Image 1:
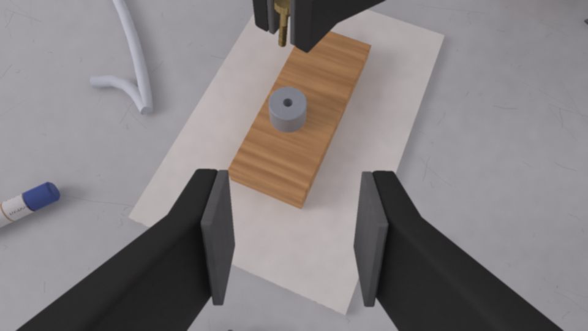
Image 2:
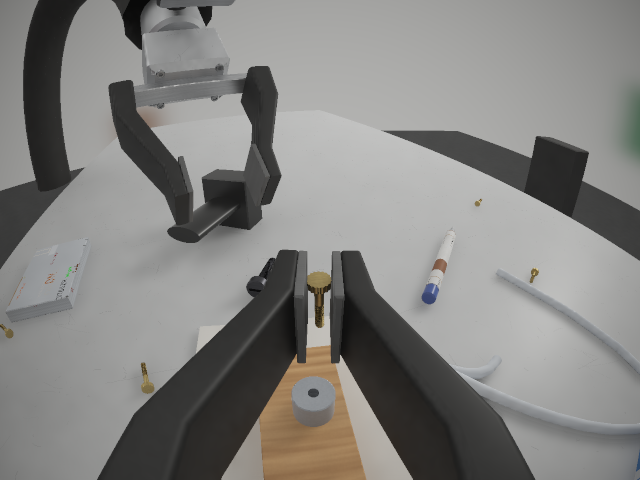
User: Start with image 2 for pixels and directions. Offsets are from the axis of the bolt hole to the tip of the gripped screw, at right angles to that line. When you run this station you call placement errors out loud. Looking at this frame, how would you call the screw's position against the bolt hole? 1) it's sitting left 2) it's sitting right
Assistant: 2

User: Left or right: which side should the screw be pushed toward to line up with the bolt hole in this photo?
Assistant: left

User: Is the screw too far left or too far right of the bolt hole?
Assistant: right

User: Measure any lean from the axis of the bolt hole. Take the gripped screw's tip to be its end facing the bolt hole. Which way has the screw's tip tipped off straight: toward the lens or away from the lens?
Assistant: Away from the lens, by 5°.

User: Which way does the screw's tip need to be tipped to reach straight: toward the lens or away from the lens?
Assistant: Toward the lens, by 5°.

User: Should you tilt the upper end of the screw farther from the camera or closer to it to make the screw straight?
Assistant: farther
